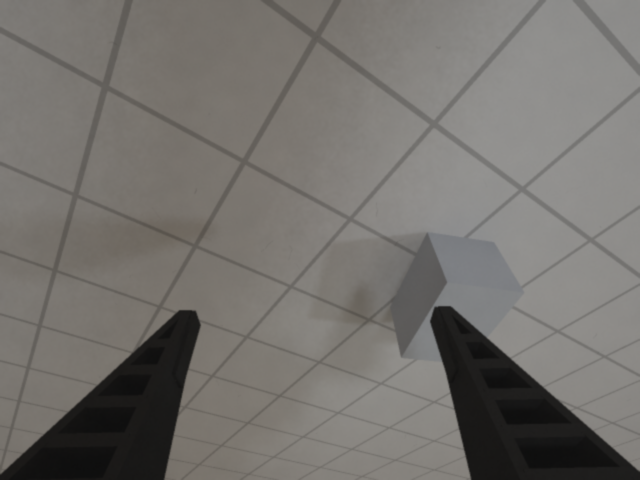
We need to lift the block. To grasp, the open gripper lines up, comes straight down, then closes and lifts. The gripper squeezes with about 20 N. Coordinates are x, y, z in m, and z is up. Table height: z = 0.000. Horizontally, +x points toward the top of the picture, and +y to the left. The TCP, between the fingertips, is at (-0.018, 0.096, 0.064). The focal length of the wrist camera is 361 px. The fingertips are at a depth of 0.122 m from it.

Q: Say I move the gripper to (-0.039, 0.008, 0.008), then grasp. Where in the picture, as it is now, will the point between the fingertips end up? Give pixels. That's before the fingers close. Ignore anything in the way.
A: (491, 250)

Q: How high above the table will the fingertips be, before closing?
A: 0.008 m

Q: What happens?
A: It slips out as the fingers close.
